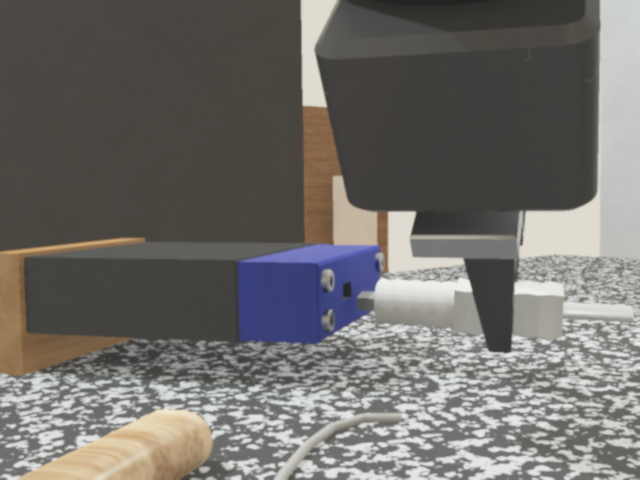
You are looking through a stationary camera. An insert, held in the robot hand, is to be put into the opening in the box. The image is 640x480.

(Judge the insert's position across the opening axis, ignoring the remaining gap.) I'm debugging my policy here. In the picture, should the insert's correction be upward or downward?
Upward
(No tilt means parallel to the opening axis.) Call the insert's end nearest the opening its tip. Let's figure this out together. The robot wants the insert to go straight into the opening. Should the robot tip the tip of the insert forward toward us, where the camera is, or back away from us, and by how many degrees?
Back away from us, 3 degrees.
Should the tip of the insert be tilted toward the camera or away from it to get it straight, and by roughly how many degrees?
Away from the camera, 3°
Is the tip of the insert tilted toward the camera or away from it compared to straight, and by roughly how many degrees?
Toward the camera, 3°
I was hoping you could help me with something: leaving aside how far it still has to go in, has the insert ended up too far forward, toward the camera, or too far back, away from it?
back
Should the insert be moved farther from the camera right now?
No
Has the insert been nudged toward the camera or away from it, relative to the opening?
Away from it
